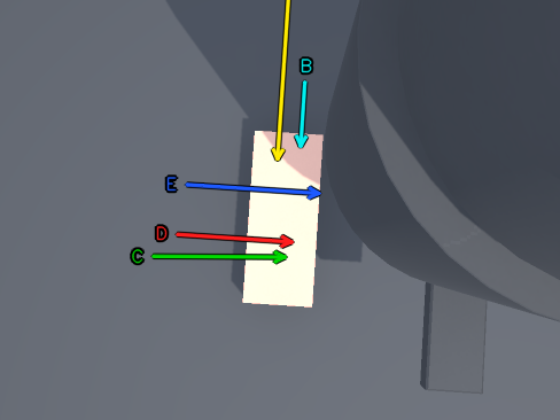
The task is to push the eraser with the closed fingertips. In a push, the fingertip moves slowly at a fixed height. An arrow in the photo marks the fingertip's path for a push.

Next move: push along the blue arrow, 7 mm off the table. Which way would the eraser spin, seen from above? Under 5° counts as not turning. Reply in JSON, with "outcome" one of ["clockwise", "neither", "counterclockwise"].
{"outcome": "clockwise"}
